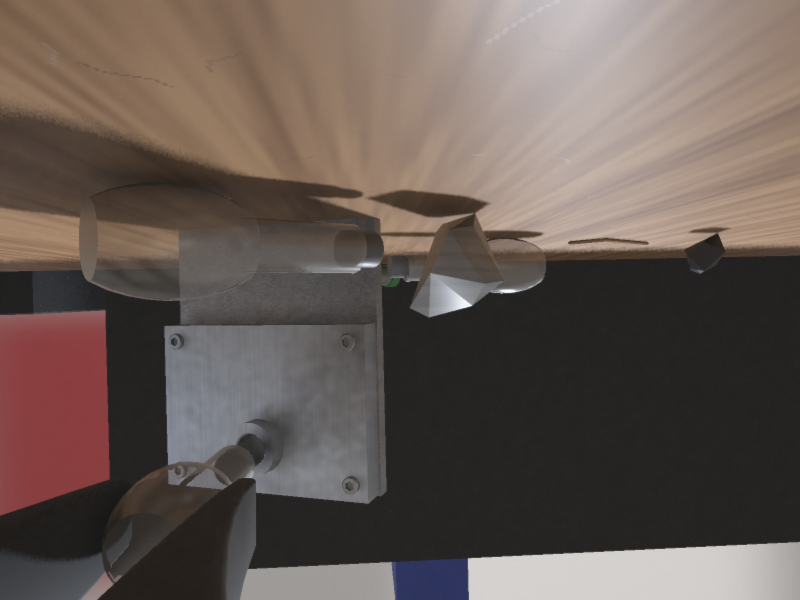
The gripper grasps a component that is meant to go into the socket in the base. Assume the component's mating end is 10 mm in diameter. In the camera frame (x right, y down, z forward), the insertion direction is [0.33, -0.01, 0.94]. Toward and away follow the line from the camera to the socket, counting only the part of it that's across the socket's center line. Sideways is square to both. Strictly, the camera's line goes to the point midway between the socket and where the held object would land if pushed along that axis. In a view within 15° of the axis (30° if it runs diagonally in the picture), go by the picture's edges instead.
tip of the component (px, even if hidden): [239, 460]
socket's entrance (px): [249, 450]
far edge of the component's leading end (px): [225, 467]
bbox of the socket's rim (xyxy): [236, 434, 263, 466]
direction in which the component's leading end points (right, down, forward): [0.00, 0.00, 1.00]
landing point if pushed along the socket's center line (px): [247, 456]
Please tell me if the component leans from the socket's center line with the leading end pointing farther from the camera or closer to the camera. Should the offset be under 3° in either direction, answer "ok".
farther
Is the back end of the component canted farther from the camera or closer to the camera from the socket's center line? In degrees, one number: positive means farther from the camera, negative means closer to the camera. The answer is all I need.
-18
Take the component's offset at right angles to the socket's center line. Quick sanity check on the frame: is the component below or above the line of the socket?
Below
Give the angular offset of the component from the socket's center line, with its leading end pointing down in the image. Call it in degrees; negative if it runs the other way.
-7
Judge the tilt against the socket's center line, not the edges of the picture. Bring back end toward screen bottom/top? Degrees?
Toward screen top, 7°
